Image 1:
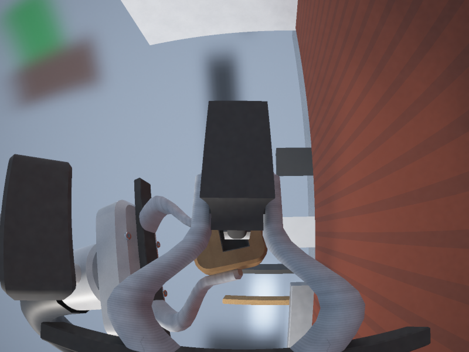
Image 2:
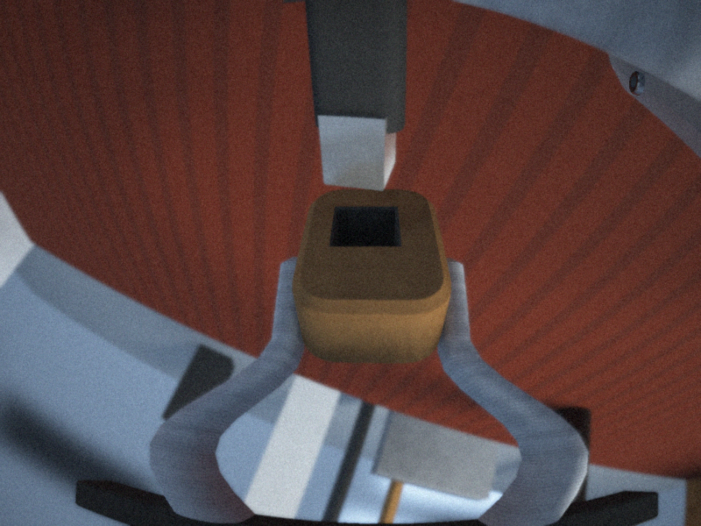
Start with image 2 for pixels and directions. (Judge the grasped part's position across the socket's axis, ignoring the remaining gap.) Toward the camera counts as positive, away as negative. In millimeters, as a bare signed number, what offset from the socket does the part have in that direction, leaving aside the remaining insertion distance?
-2.0
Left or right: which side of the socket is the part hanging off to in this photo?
left
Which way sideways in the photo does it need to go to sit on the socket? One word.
right
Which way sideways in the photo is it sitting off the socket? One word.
left
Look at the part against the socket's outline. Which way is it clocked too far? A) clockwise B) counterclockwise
A
